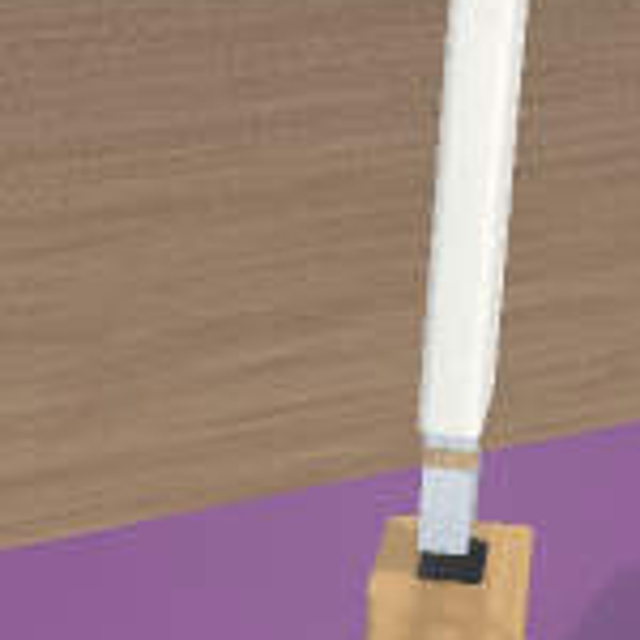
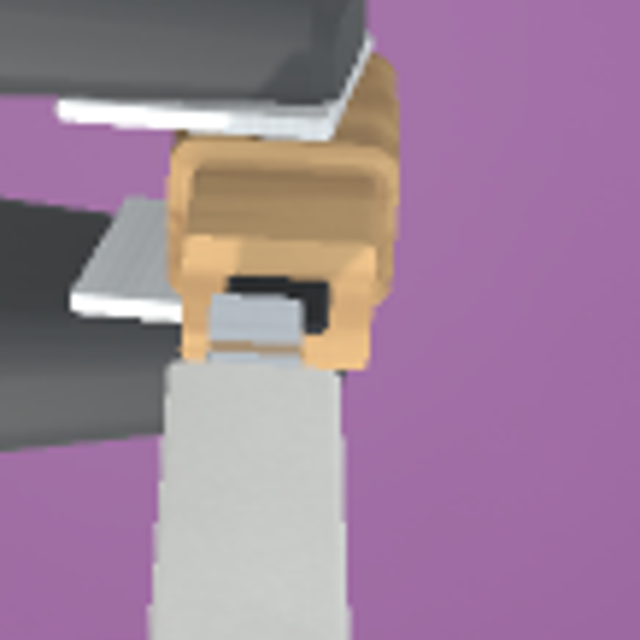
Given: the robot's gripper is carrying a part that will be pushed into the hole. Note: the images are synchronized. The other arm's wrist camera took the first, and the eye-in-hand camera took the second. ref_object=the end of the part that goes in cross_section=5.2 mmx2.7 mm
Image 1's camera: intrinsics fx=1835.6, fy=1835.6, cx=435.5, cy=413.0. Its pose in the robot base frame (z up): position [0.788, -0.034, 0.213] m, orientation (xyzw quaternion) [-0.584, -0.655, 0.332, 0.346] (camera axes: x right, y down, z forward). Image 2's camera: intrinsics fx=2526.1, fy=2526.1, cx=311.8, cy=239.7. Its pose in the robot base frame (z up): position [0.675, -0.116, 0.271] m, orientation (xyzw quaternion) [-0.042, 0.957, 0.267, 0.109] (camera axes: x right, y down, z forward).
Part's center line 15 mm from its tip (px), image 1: (467, 278)
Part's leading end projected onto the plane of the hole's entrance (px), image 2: (255, 297)
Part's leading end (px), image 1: (446, 535)
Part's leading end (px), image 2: (254, 315)
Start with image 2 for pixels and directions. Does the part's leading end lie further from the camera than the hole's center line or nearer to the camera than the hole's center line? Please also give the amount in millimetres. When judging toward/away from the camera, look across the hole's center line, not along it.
0.4 mm nearer
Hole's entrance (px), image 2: (277, 304)
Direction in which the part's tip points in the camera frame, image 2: [-0.01, -0.51, 0.86]
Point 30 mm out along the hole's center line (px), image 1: (483, 32)
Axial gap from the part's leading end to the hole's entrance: 2.0 mm
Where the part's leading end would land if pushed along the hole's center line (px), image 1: (444, 568)
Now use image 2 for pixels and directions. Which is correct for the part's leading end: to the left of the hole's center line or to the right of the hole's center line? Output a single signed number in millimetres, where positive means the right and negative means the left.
-1.3
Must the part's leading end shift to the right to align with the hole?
Yes
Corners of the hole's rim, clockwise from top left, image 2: (230, 278), (326, 283), (323, 329), (228, 324)
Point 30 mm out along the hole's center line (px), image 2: (259, 621)
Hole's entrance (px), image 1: (453, 559)
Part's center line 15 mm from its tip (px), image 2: (251, 467)
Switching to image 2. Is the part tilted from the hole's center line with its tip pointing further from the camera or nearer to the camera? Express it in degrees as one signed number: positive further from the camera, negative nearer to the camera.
-1
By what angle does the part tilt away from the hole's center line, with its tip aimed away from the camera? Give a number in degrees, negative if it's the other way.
-1
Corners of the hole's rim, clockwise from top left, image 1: (430, 536), (484, 541), (477, 582), (421, 577)
